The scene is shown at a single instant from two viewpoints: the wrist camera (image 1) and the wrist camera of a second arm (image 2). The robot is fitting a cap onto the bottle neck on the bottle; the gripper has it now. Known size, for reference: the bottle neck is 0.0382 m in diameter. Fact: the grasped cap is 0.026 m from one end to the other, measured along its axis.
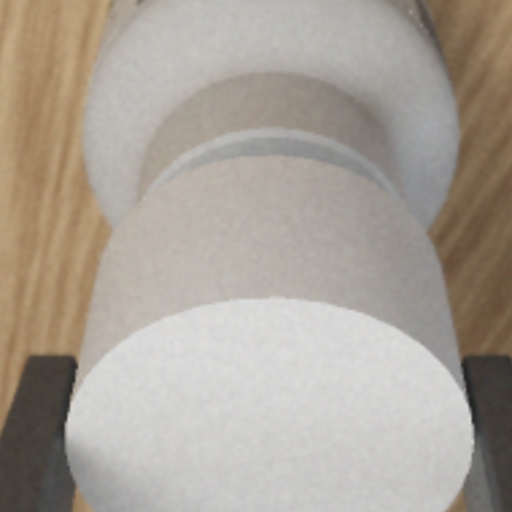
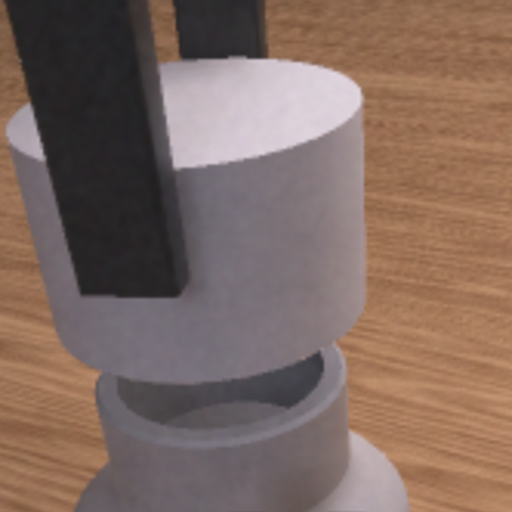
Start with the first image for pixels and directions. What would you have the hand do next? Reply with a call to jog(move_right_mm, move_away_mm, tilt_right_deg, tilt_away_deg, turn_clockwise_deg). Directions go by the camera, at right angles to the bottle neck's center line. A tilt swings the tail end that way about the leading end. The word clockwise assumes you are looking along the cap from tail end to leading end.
jog(0.3, -0.1, 0, 0, 0)
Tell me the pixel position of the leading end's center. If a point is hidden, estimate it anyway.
[269, 309]
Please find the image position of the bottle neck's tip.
[271, 260]
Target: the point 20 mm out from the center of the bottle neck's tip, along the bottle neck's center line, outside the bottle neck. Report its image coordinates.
[272, 358]
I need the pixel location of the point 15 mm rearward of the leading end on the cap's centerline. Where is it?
[269, 389]
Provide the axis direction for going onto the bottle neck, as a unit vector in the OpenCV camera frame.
[0.00, -0.71, 0.70]
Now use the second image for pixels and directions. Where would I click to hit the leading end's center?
[211, 304]
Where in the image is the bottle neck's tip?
[220, 371]
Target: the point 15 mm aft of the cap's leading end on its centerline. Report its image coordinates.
[197, 198]
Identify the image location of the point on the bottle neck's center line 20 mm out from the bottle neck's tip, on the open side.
[202, 240]
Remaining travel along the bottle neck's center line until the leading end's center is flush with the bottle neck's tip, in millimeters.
10.5 mm
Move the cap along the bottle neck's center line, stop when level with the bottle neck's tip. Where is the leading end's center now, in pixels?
[219, 370]
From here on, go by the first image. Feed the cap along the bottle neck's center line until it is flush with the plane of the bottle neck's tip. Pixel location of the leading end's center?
[269, 261]
